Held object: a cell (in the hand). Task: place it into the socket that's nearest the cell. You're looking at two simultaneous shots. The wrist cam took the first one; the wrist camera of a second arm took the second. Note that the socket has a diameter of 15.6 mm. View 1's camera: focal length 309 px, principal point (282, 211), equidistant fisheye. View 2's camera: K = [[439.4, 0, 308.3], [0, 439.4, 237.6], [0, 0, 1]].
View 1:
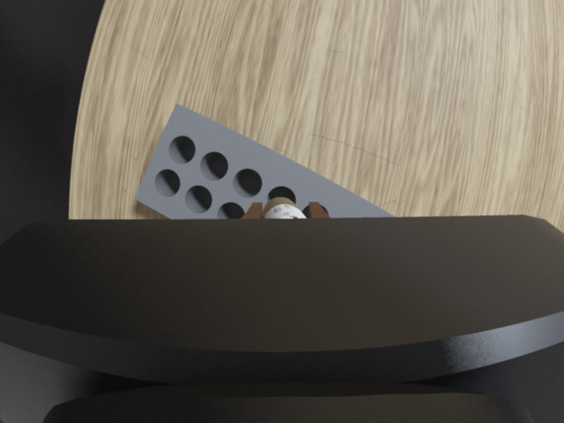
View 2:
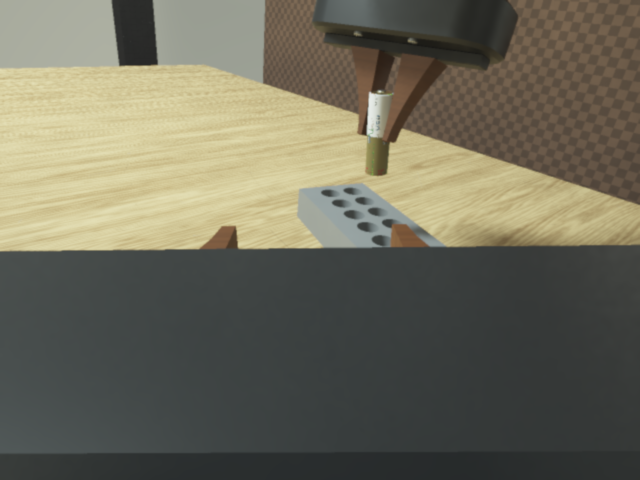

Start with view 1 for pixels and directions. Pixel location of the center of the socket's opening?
(281, 200)

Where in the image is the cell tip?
(280, 214)

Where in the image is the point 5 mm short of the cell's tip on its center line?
(280, 216)

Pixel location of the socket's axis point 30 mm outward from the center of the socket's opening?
(280, 211)

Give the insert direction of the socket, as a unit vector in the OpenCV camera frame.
[0.01, -0.19, 0.98]

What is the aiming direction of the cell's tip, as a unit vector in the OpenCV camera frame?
[-0.06, -0.14, 0.99]

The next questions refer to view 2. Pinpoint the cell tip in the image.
(376, 172)

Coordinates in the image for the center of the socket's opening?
(368, 227)

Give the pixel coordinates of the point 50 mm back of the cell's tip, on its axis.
(381, 92)

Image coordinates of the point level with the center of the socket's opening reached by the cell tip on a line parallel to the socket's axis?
(367, 227)

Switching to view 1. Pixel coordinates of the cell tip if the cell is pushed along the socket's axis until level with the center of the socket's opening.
(281, 199)

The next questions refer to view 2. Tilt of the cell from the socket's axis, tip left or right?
right

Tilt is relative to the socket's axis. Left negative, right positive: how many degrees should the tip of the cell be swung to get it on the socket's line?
-5°

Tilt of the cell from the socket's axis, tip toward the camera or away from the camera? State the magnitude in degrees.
away, 1 deg

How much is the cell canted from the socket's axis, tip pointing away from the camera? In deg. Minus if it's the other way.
1
